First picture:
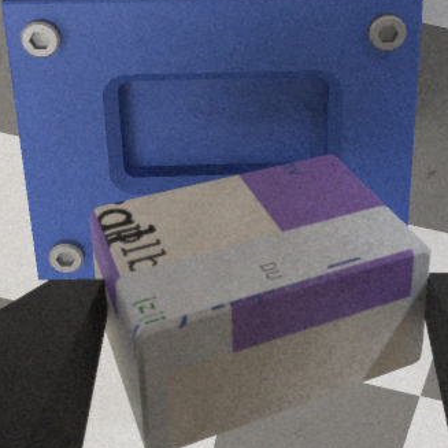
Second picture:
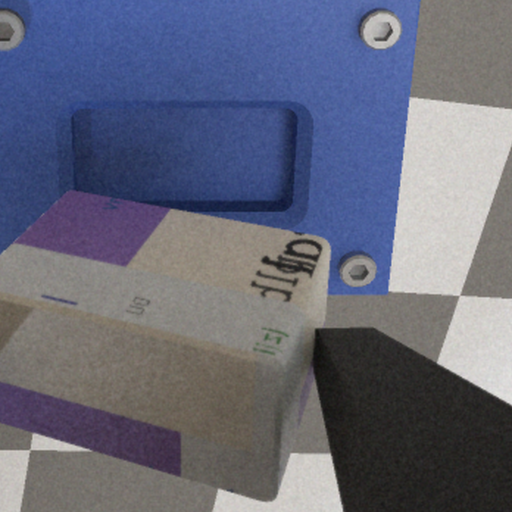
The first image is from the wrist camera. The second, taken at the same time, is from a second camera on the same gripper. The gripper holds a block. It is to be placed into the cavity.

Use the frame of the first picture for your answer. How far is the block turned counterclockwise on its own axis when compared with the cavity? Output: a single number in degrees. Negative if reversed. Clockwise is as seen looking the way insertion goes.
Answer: 0
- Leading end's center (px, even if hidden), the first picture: (221, 232)
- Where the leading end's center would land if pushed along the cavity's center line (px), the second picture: (184, 168)
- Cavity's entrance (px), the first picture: (224, 133)

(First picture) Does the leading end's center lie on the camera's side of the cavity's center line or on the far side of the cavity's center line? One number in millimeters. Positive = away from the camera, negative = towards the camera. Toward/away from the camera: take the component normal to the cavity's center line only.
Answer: 0
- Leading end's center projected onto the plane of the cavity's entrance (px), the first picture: (224, 133)
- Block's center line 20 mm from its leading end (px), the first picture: (287, 335)
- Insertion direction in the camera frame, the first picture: [-0.05, -0.35, 0.93]

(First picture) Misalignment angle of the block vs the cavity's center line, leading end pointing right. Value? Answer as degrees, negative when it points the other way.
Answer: -21
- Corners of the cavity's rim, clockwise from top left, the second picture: (69, 113), (300, 113), (294, 218), (73, 218)
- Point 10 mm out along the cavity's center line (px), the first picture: (223, 165)
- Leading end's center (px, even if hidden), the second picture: (190, 270)
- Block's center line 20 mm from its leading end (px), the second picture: (122, 377)
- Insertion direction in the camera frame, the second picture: [0.00, -0.35, 0.94]
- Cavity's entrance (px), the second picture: (184, 167)
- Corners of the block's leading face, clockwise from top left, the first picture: (92, 209), (332, 154), (329, 250), (103, 314)
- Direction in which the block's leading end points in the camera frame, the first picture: [-0.41, -0.33, 0.85]
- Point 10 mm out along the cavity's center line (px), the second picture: (186, 200)
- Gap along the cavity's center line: 27 mm
